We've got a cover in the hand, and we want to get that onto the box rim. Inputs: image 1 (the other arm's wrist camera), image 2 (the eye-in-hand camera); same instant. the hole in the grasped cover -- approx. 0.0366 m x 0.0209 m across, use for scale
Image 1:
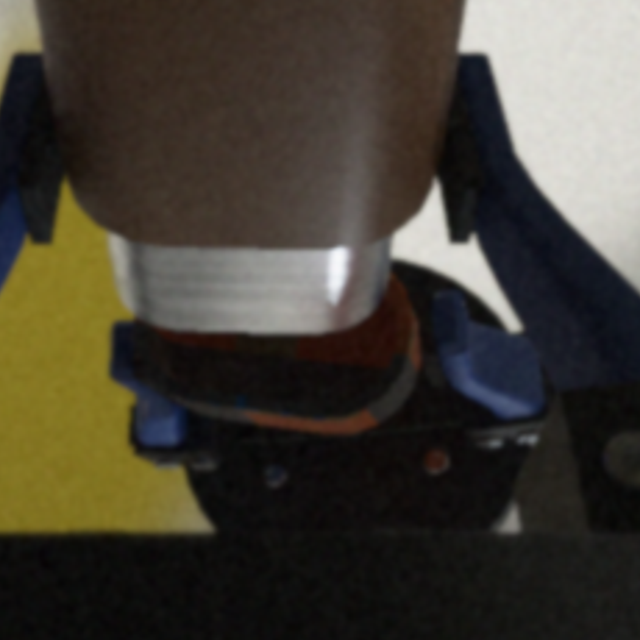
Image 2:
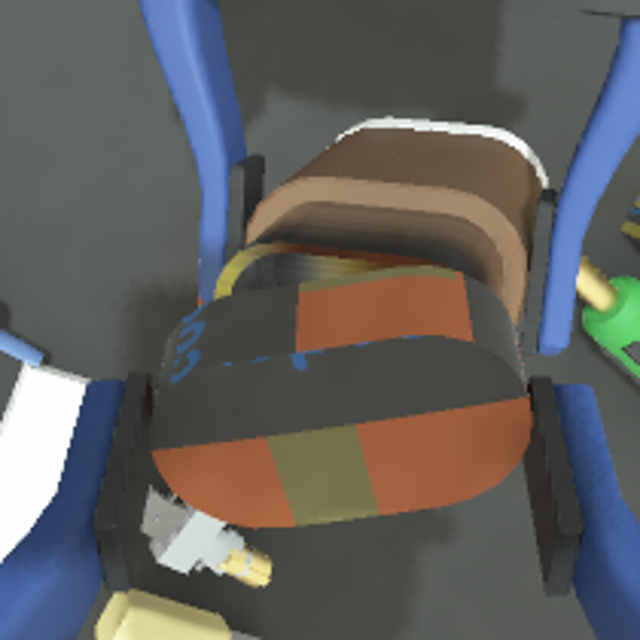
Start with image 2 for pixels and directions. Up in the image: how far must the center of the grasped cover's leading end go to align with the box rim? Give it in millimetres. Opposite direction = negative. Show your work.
Leading end at (339, 366), box rim at (346, 325)
Gap along the axis ≈ 14.0 mm
Pushed straight on, it lands at (365, 324)
Its miss has a component of 3.0 px up in the image
Scale that way ≈ 7.34 px/mm
Offset = 3.0 / 7.34 = 0.4 mm
=> -0.4

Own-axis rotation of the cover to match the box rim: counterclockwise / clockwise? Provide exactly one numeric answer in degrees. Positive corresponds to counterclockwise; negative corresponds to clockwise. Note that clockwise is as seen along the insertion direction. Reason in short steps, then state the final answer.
Across its leading end, its midline runs from (169, 390) to (516, 337)
Matched to the box rim, that would run from (163, 362) to (516, 365)
So it's rolled about 12° counterclockwise
=> -12

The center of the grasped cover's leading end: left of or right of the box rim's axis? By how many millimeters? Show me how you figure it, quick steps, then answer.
Leading end at (339, 366), box rim at (346, 325)
Gap along the axis ≈ 14.0 mm
Pushed straight on, it lands at (365, 324)
Its miss has a component of 19.2 px right
Scale that way ≈ 7.72 px/mm
Offset = 19.2 / 7.72 = 2.5 mm
=> 2.5 mm right

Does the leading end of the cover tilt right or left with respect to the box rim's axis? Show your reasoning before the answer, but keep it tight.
Leading end at (339, 366)
10 mm back along its center line: (339, 424)
If it were straight, that would be at (317, 401)
The difference has a component of 20.1 px right
At about 9.11 px/mm, that's 20.1 / 9.11 = 2.2 mm
Its tail end leans asin(2.2 / 10) = 13° that way, so its leading end points left
=> left

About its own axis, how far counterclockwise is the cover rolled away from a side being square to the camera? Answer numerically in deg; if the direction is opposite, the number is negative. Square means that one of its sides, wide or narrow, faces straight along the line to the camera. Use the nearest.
+12

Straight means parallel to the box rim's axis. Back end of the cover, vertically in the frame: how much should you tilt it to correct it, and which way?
17°, up

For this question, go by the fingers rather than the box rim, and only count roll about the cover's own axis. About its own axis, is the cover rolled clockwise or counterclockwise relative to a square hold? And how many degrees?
12° counterclockwise

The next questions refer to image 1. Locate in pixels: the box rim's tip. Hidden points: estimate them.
(250, 268)

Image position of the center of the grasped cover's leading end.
(268, 327)

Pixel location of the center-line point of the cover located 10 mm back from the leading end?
(283, 343)

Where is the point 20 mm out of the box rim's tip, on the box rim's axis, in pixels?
(250, 344)

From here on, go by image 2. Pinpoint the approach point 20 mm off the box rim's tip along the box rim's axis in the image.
(305, 387)

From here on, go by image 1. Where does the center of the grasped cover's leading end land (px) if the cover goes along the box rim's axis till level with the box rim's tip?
(269, 271)
